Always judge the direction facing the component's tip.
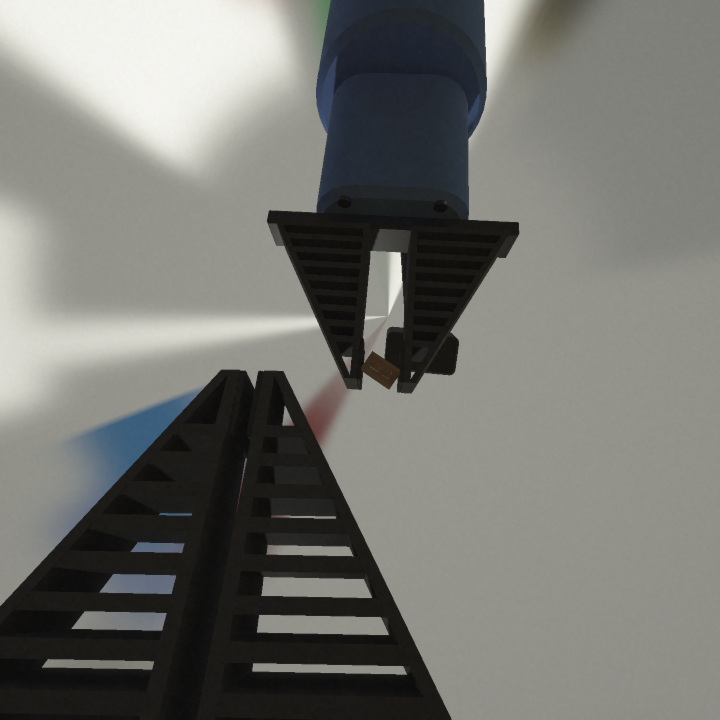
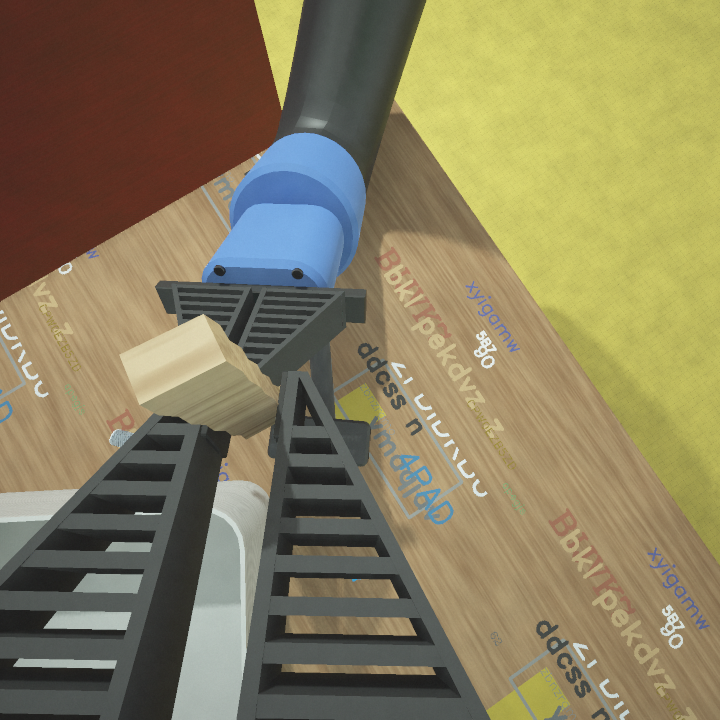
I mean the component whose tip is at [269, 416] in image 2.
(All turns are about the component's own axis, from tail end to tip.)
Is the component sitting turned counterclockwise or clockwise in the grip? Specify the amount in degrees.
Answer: 30° clockwise
